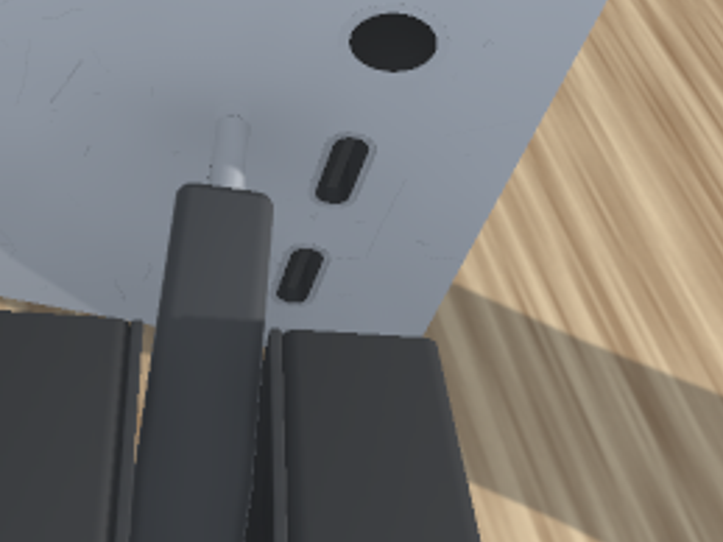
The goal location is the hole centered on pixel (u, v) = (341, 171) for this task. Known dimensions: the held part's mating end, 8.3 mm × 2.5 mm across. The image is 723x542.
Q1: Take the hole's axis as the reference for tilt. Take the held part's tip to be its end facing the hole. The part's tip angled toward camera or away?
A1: toward

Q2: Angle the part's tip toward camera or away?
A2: away

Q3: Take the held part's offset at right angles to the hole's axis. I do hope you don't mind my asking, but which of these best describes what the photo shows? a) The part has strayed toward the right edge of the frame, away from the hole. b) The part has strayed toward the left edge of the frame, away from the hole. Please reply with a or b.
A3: b

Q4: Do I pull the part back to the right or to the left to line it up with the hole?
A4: right

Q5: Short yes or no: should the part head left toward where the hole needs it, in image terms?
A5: No

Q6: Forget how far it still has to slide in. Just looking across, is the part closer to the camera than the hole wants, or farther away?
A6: closer

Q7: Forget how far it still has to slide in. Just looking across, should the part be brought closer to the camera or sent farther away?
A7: farther away

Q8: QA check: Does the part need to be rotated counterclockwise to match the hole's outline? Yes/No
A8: No

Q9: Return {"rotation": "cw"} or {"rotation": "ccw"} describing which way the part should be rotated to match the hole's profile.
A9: {"rotation": "cw"}

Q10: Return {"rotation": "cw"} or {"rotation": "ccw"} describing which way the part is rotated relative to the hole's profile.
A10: {"rotation": "ccw"}
